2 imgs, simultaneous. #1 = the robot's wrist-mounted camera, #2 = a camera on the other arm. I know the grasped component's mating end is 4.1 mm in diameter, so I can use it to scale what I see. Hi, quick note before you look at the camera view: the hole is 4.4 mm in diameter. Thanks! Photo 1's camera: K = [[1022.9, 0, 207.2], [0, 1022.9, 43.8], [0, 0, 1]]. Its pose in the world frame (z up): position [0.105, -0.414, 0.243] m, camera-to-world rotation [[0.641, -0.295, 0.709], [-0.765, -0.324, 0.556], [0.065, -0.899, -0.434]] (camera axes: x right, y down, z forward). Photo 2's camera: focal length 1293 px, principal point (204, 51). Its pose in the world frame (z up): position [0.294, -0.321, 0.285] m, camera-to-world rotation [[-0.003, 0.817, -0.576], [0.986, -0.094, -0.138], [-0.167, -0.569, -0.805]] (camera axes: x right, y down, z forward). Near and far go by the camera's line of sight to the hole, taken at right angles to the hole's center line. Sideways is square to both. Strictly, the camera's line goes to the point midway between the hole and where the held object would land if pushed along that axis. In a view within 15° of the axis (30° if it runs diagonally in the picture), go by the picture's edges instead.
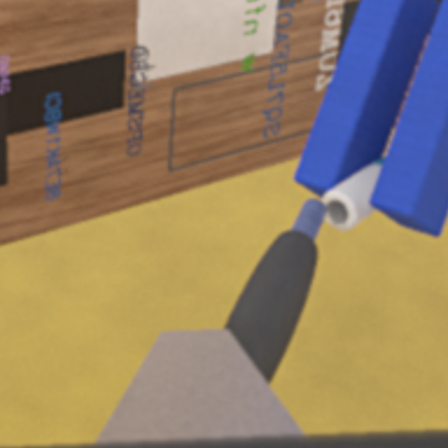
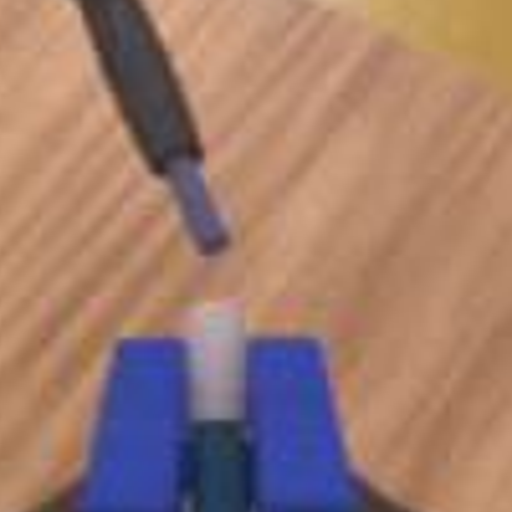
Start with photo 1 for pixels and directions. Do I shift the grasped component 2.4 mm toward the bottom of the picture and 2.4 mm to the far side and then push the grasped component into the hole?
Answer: Not yet. Tilt the grasped component's back end 17° toward the top of the picture and 13° to the far side, pivoting on its tip. Then make that move, and slide it straight in.
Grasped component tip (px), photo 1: (315, 208)
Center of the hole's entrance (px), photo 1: (337, 211)
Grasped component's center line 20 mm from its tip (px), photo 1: (283, 278)
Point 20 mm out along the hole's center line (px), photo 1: (266, 259)
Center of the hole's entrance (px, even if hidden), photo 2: (216, 313)
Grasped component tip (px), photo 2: (214, 247)
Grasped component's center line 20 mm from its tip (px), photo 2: (157, 115)
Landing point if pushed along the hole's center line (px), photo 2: (215, 303)
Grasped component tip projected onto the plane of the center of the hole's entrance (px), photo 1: (338, 193)
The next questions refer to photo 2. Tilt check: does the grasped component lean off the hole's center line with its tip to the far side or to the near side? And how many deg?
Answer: 4° to the near side
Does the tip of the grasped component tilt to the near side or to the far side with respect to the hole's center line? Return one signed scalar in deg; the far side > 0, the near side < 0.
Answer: -4
